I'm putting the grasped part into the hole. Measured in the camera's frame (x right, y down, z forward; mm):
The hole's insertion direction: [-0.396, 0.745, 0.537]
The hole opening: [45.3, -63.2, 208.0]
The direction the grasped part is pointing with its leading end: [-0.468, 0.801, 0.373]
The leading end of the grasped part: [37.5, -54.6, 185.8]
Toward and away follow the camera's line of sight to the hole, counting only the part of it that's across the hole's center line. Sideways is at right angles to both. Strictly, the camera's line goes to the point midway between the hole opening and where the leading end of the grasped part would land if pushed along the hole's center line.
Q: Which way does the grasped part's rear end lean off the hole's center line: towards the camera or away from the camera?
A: Away
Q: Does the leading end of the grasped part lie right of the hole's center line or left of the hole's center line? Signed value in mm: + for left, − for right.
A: 2
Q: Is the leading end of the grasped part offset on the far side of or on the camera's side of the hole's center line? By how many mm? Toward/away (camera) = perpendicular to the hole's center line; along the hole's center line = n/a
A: 25 mm to the camera's side
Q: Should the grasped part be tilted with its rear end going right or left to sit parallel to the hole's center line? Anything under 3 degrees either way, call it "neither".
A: neither
